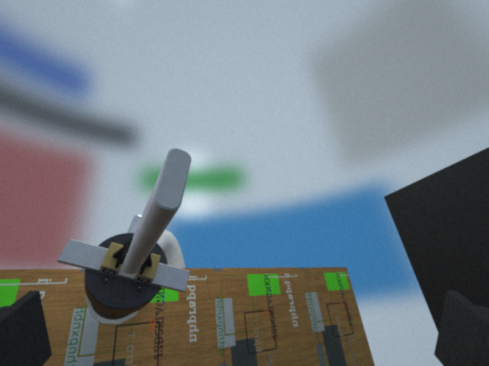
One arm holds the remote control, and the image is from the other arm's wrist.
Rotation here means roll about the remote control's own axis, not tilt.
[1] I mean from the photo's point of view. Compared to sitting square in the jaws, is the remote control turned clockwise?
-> no
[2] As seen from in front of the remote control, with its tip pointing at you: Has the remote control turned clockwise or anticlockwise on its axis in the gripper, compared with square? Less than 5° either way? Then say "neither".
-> neither
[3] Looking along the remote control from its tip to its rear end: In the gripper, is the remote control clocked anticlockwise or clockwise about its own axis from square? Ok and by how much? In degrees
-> anticlockwise, 4°
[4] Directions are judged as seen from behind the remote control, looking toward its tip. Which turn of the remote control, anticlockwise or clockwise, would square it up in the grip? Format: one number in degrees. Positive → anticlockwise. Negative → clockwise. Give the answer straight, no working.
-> 4
